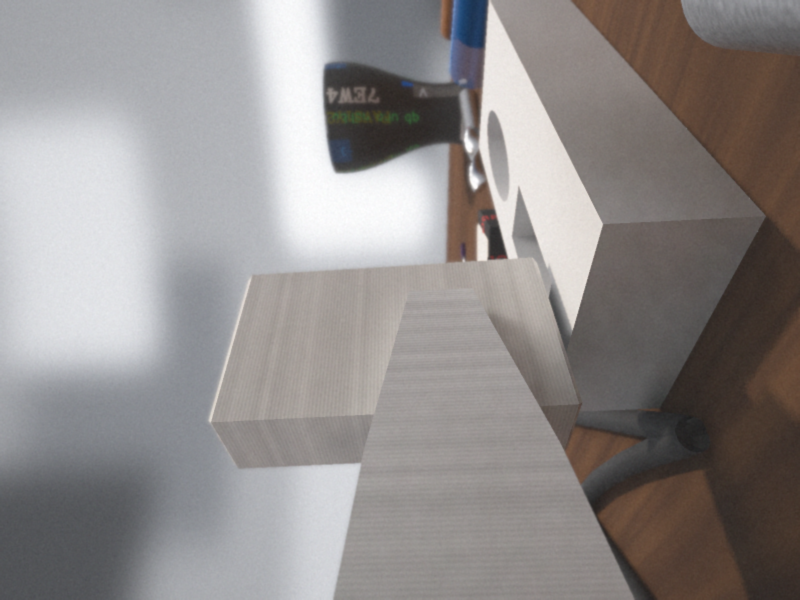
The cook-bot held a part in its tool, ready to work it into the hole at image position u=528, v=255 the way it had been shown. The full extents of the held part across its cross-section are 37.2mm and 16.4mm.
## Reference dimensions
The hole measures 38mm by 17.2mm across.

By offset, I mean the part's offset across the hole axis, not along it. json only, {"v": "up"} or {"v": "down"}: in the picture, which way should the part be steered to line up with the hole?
{"v": "up"}
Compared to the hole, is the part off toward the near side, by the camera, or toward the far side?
Toward the near side, 24.1 mm.
